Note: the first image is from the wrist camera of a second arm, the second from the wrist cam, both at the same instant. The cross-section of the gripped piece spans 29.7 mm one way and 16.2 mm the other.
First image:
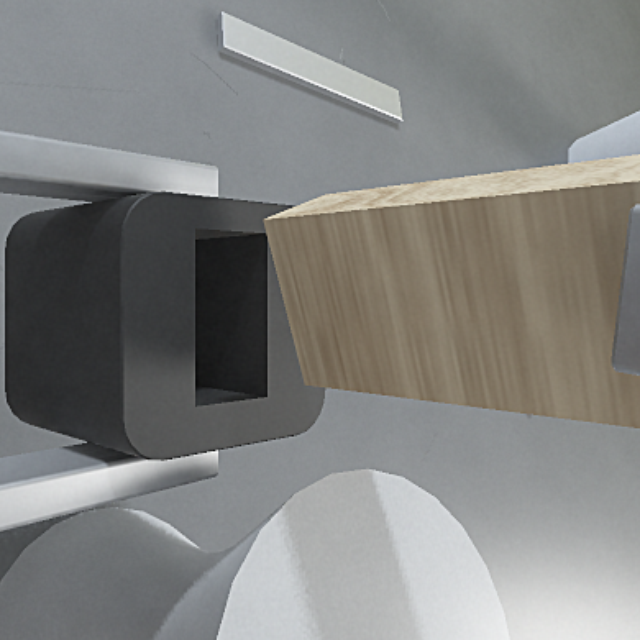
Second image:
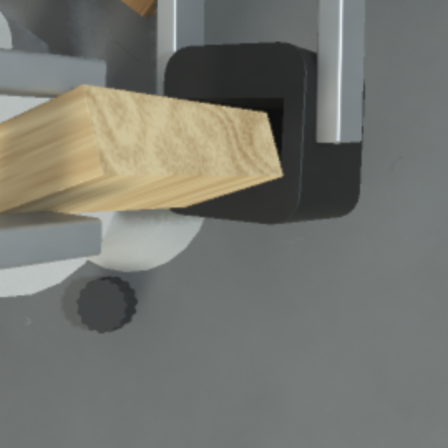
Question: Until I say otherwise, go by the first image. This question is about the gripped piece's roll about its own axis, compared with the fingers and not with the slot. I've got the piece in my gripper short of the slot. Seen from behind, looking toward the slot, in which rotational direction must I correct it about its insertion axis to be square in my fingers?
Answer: Clockwise
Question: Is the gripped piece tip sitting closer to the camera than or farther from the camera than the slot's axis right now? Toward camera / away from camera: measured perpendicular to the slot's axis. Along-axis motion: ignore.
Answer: farther
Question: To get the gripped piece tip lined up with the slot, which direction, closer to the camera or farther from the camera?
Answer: closer
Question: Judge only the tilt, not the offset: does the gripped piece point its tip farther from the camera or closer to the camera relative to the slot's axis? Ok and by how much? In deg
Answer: 0°
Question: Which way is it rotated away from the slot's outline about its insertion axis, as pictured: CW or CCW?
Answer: CCW
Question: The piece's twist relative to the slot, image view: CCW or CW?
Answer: CCW
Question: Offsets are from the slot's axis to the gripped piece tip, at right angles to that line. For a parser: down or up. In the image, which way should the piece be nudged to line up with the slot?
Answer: down
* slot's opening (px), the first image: (233, 316)
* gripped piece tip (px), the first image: (314, 288)
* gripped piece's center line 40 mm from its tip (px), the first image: (533, 287)
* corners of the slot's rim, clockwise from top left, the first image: (195, 228), (267, 233), (267, 397), (195, 406)
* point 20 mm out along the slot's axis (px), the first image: (315, 319)
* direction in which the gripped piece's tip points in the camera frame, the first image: [-0.67, 0.00, 0.74]
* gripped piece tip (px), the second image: (224, 161)
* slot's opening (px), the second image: (231, 128)
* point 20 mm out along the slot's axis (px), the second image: (191, 124)
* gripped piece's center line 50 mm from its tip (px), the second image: (99, 156)
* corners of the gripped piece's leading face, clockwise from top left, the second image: (171, 148), (266, 113), (283, 176), (184, 207)
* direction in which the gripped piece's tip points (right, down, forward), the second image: [0.58, 0.04, 0.81]
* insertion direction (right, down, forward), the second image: [0.58, 0.04, 0.81]
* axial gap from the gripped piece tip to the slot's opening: 11.5 mm
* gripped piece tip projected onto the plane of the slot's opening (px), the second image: (246, 162)
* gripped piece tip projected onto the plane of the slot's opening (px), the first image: (269, 288)
